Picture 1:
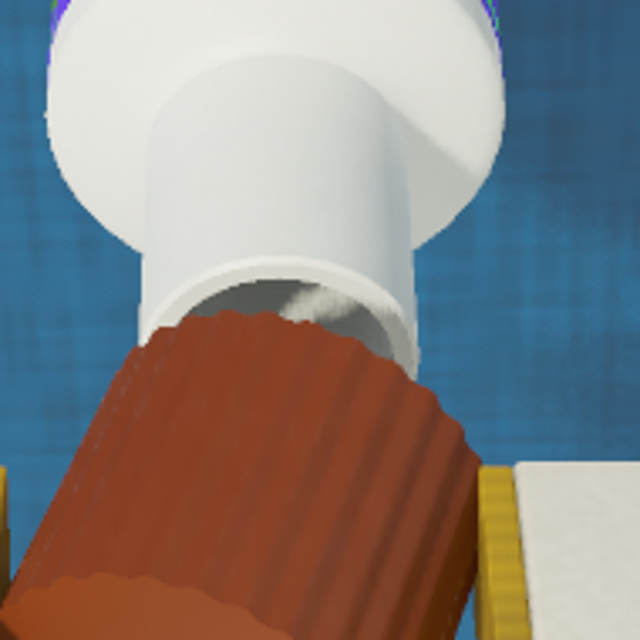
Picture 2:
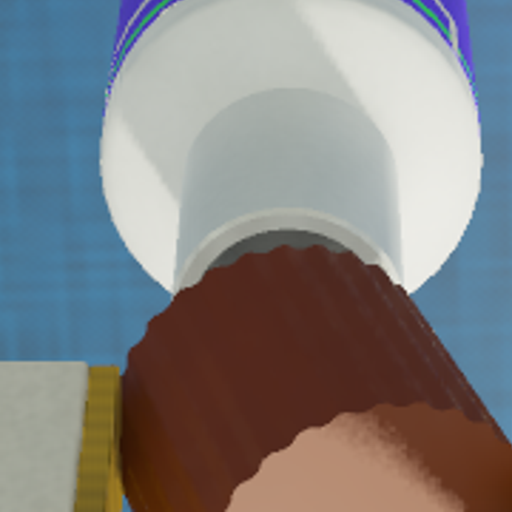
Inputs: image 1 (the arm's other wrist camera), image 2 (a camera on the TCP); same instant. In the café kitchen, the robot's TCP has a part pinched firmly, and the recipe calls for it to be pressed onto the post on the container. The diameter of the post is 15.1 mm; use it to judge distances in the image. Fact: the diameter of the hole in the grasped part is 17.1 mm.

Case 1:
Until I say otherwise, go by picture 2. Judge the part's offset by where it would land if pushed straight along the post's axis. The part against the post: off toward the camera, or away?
away
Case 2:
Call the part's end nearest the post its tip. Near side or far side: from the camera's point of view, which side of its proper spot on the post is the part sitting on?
Far side
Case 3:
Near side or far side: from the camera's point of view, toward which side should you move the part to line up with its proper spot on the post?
Near side
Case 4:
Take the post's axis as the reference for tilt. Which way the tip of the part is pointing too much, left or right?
It points too much to the left.
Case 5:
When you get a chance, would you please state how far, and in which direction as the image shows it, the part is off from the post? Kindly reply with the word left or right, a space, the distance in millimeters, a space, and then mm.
left 1 mm
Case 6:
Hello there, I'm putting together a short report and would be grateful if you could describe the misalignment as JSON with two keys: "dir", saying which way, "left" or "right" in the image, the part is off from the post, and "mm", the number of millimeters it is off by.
{"dir": "left", "mm": 1}
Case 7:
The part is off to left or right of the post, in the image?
Left
